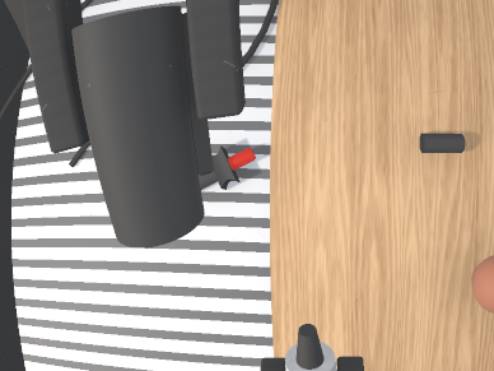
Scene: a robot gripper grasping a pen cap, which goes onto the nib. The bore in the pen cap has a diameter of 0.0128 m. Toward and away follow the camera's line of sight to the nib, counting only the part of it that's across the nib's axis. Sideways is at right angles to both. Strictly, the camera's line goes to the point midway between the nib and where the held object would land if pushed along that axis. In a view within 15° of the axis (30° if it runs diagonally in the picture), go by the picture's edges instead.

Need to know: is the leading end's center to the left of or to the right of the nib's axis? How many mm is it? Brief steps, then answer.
Leading end at (160, 223), nib at (307, 330)
Gap along the axis ≈ 27.3 mm
Pushed straight on, it lands at (196, 340)
Its miss has a component of 110.7 px to the left
Scale that way ≈ 4.87 px/mm
Offset = 110.7 / 4.87 = 22.7 mm
Answer: Left, 22.7 mm

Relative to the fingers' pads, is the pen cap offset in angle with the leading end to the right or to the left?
Left

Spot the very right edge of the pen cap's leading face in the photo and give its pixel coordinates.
(204, 213)

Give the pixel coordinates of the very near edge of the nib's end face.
(309, 336)

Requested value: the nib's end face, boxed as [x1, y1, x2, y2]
[298, 323, 316, 336]

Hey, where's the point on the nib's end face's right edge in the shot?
(316, 328)

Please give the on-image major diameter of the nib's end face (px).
18 px

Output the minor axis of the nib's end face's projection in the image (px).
13 px
